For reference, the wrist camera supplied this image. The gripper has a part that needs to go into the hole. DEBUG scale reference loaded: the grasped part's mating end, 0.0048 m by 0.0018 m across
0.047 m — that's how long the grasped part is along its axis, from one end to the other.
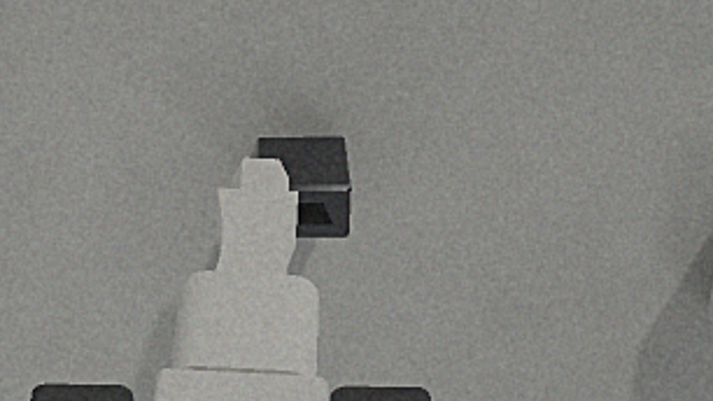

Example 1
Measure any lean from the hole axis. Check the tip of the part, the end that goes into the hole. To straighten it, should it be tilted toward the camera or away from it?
Away from it

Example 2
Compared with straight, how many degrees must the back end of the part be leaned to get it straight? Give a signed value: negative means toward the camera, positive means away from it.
-11°

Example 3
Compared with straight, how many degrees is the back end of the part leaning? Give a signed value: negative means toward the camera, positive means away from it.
+11°

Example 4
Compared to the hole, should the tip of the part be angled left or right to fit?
Left.

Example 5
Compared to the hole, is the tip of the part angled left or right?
Right.

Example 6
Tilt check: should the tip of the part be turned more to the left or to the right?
left

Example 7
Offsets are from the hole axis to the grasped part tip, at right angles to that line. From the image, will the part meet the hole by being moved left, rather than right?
No

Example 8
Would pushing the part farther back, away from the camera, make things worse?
No
